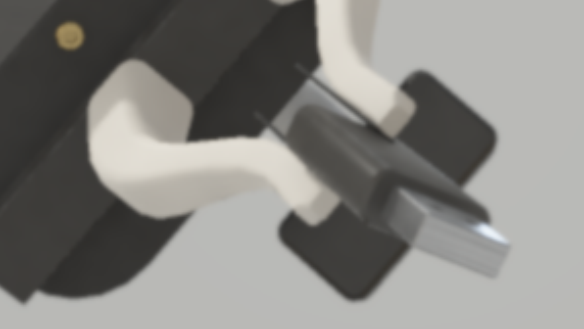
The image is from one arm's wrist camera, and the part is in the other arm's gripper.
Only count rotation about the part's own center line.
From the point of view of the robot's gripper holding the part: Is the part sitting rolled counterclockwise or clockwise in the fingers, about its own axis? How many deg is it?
17° clockwise
